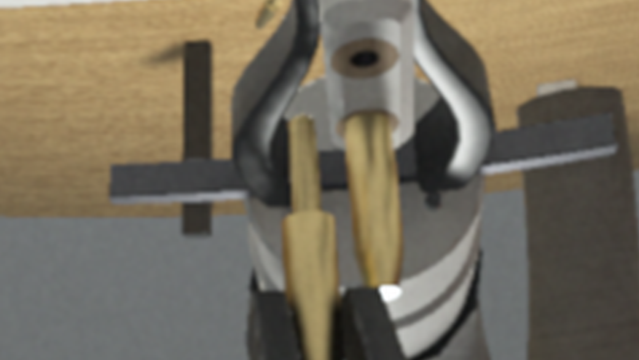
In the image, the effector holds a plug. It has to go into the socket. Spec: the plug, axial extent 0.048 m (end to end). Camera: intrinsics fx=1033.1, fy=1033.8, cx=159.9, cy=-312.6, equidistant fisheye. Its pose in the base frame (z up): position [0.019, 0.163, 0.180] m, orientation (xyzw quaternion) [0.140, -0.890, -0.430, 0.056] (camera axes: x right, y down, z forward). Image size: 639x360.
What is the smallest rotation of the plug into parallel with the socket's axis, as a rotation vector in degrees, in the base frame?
[0, 0, 0]
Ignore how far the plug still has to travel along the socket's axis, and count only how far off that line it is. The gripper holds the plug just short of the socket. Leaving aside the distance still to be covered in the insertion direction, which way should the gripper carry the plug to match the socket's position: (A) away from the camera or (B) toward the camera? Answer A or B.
B
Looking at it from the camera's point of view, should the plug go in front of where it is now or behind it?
front
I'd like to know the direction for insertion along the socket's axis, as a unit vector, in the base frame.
[-0.12, 0.29, -0.95]
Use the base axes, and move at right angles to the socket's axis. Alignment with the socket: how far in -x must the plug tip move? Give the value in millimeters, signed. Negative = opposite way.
5.7
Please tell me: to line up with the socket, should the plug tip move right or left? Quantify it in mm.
right, 10.0 mm
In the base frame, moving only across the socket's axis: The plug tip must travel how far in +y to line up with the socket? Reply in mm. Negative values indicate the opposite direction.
-10.6
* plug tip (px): [302, 119]
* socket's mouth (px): [364, 58]
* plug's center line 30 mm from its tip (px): [312, 298]
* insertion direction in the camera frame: [0.05, -0.55, 0.84]
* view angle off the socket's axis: 54°
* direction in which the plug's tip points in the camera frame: [0.04, -0.54, 0.84]
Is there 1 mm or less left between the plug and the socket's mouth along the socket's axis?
no
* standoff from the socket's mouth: 5.1 mm
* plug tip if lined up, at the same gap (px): [367, 86]
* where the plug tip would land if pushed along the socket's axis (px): [300, 92]
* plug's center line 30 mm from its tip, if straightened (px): [309, 299]
